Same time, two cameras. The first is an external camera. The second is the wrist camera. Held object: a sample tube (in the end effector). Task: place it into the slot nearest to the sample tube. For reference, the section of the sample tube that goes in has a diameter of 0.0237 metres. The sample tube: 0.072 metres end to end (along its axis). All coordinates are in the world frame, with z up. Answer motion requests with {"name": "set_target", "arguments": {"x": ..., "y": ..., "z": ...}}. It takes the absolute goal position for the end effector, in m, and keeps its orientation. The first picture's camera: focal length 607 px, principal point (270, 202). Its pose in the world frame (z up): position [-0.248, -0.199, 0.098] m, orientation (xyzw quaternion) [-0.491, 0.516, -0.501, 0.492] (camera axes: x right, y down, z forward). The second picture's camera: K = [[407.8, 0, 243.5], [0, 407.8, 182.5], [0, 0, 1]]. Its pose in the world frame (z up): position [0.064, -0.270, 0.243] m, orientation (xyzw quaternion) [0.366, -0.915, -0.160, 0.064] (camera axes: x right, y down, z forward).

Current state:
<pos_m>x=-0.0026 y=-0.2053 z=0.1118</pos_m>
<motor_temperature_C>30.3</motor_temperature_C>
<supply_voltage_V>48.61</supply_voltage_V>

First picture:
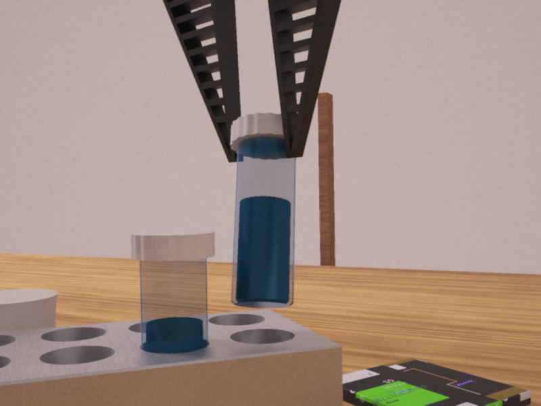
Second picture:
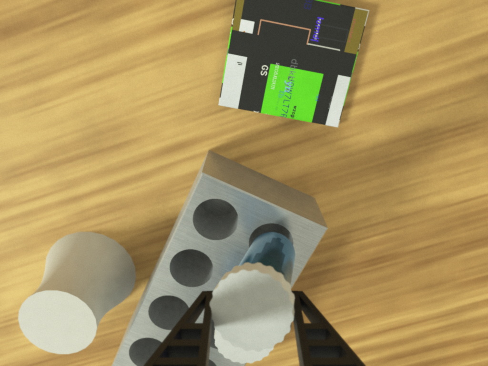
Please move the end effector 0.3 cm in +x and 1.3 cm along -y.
{"name": "set_target", "arguments": {"x": 0.0004, "y": -0.2183, "z": 0.1118}}

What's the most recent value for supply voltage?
48.61 V

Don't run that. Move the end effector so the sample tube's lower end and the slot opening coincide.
{"name": "set_target", "arguments": {"x": -0.0026, "y": -0.2052, "z": 0.1002}}
